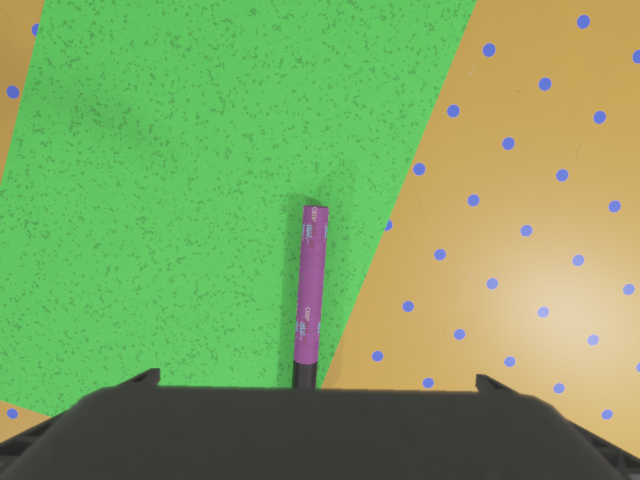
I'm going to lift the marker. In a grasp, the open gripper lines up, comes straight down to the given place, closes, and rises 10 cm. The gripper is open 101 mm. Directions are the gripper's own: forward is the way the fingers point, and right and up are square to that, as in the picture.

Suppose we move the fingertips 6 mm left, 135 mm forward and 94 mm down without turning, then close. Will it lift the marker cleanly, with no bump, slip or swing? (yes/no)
yes

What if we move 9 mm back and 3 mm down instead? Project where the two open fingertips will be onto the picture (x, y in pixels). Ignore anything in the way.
(149, 397) and (485, 403)

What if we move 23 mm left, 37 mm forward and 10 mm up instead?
(137, 305) and (388, 310)

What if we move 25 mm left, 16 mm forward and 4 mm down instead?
(108, 359) and (388, 365)

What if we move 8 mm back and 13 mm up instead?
(148, 344) and (488, 350)

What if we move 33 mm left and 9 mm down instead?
(58, 398) and (370, 404)
